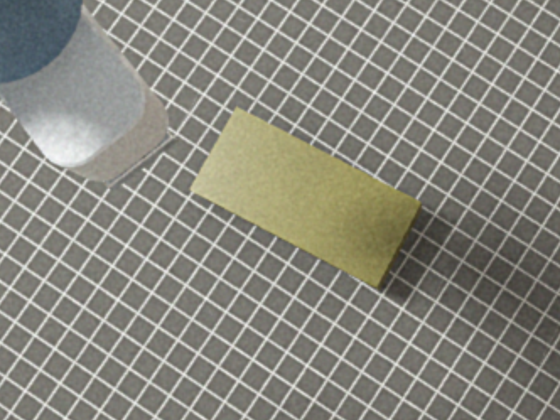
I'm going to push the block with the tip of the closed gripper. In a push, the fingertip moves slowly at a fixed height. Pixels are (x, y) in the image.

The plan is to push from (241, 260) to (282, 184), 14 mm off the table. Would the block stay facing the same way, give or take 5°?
No
